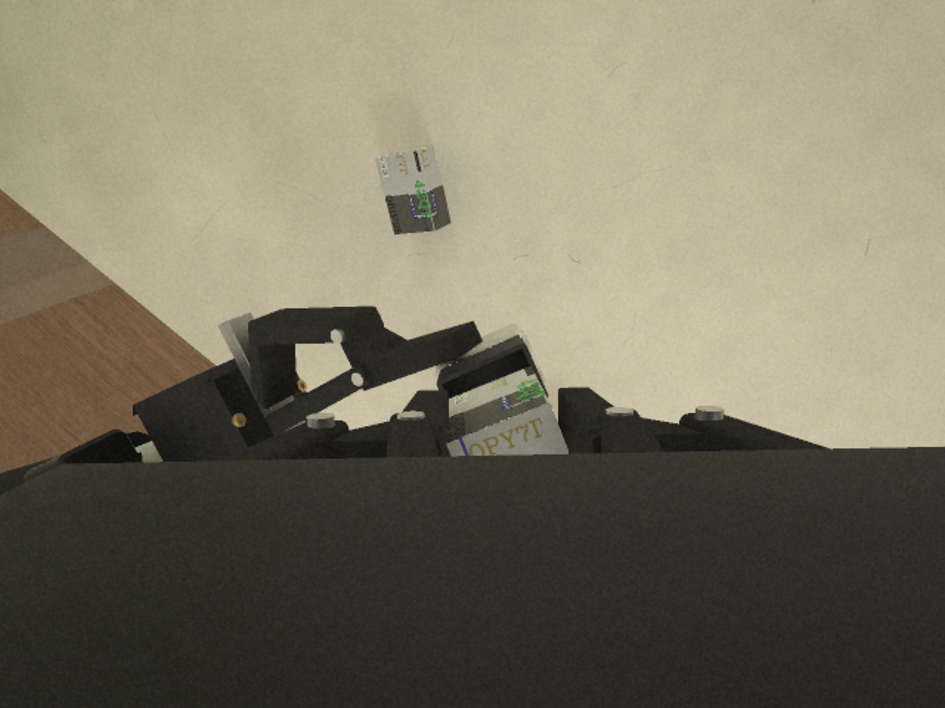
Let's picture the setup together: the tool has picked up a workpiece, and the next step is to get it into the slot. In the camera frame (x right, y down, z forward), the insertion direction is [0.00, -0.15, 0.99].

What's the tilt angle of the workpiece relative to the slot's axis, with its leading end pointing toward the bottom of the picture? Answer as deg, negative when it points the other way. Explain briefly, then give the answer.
Leading end at x=498, y=405
30 mm back along its center line: x=507, y=445
If it were straight, that would be at x=504, y=438
The difference has a component of 7.6 px toward the bottom of the picture
At about 4.65 px/mm, that's 7.6 / 4.65 = 1.6 mm
Its rear end leans asin(1.6 / 30) = 3° that way, so its leading end points toward the top of the picture
Answer: -3
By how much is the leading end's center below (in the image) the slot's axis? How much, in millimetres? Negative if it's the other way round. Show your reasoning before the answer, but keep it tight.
Leading end at x=498, y=405, slot at x=492, y=390
Gap along the axis ≈ 11.9 mm
Pushed straight in, it lands at x=496, y=395
Its miss has a component of 5.8 px toward the bottom of the picture
Scale that way ≈ 3.6 px/mm
Offset = 5.8 / 3.6 = 1.6 mm
Answer: 1.6
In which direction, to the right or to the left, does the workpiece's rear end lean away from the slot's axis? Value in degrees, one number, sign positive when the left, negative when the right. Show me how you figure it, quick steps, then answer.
Leading end at x=498, y=405
30 mm back along its center line: x=507, y=445
If it were straight, that would be at x=504, y=438
The difference has a component of 3.1 px to the right
At about 4.8 px/mm, that's 3.1 / 4.8 = 0.6 mm
Its rear end leans asin(0.6 / 30) = 1° that way, so its leading end points to the left
Answer: -1
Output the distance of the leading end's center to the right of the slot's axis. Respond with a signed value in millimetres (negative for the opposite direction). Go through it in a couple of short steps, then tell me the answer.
Leading end at x=498, y=405, slot at x=492, y=390
Gap along the axis ≈ 11.9 mm
Pushed straight in, it lands at x=496, y=395
Its miss has a component of 4.0 px to the right
Scale that way ≈ 3.67 px/mm
Offset = 4.0 / 3.67 = 1.1 mm
Answer: 1.1
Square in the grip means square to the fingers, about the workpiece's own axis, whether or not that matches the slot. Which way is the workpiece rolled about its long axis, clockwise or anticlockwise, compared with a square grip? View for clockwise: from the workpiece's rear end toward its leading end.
Anticlockwise
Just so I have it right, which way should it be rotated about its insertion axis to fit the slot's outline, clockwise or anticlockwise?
Anticlockwise
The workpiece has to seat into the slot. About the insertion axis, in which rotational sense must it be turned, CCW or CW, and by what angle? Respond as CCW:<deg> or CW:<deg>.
CCW:2
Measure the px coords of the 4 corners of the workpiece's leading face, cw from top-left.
x=447, y=399, x=530, y=366, x=549, y=411, x=467, y=444
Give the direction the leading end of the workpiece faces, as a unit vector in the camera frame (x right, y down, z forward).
[-0.02, -0.20, 0.98]
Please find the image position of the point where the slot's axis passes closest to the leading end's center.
x=494, y=399
